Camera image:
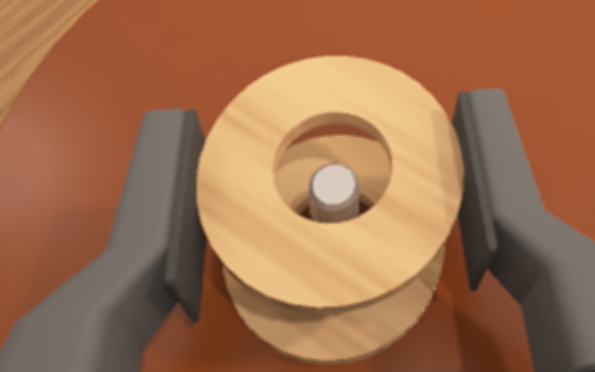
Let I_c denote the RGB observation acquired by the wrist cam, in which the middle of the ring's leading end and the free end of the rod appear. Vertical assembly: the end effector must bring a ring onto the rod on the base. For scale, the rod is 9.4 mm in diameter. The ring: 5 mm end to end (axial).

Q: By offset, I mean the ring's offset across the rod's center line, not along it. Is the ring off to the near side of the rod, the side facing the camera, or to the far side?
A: far

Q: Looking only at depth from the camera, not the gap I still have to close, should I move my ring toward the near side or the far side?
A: Toward the near side.
